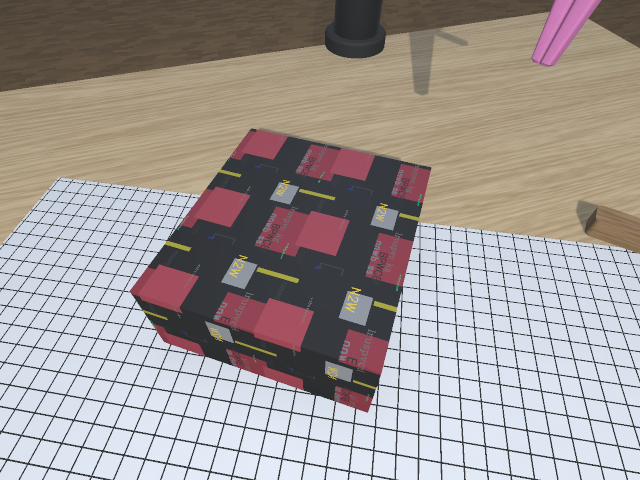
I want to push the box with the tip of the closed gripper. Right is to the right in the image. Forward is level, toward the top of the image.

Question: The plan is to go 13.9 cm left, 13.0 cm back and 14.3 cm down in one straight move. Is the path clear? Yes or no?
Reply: No
